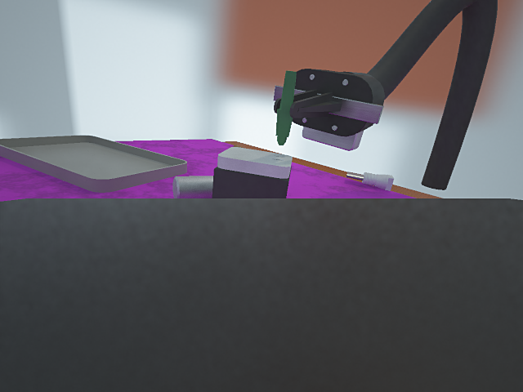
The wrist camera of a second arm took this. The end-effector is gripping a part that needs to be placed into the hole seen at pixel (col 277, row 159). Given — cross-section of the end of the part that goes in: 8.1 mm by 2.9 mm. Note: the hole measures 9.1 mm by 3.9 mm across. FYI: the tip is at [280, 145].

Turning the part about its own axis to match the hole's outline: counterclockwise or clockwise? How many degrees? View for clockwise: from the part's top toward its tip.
Can't tell exactly from this view: probably between 26° clockwise and 22° counterclockwise. A closer look or another angle would help.
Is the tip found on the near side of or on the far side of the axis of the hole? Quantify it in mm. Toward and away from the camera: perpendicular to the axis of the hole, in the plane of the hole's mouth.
Hard to tell from this view: somewhere between 1 mm to the far side and 18 mm to the far side. A closer look or another angle would help.
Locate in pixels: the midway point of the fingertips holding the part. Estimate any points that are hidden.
[283, 108]
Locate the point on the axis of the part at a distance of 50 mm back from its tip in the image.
[290, 80]
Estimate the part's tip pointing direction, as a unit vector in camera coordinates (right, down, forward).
[-0.11, 0.87, 0.47]
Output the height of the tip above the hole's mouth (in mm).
10 mm
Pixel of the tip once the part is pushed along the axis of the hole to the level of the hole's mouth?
[279, 157]
